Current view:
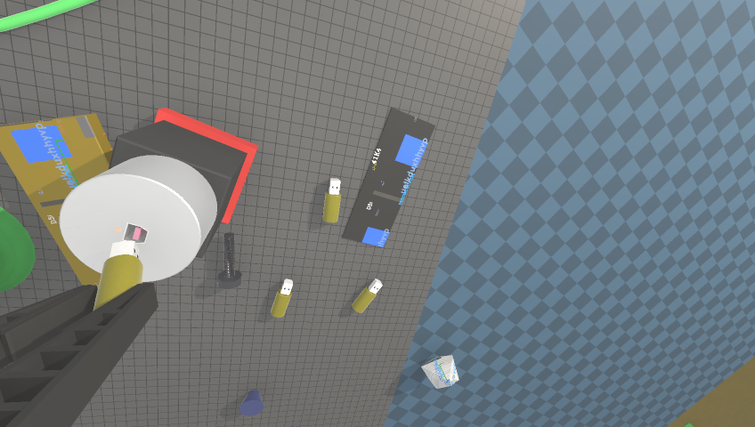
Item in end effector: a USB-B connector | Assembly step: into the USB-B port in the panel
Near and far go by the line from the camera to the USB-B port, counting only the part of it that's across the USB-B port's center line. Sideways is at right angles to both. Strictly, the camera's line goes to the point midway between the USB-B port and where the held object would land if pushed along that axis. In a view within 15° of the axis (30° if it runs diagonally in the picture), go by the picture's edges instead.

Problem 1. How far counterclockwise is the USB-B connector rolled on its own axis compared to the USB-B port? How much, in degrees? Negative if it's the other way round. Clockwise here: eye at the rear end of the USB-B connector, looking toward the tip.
28

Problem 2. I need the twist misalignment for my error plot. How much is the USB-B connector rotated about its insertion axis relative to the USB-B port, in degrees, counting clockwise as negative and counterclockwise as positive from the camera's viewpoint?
28°

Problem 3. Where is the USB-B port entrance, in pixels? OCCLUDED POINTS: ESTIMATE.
[136, 234]

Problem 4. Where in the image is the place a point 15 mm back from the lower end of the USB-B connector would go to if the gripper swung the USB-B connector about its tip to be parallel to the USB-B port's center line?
[108, 266]

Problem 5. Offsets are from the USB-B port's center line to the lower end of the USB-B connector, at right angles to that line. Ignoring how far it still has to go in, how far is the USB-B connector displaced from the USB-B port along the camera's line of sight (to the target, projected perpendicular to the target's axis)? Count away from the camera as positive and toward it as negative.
+3.3 mm

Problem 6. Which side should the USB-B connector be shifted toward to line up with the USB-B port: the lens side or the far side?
the lens side

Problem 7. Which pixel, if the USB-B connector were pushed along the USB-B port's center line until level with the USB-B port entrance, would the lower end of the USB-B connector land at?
[133, 240]

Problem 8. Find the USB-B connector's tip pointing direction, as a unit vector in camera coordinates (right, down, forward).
[-0.46, -0.54, 0.70]

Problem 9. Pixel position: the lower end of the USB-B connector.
[127, 247]

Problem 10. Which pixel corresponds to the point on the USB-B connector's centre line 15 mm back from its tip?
[123, 271]

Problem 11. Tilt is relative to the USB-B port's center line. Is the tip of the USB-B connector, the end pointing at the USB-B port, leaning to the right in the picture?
No

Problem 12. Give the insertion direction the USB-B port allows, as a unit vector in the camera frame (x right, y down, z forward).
[-0.23, -0.39, 0.89]
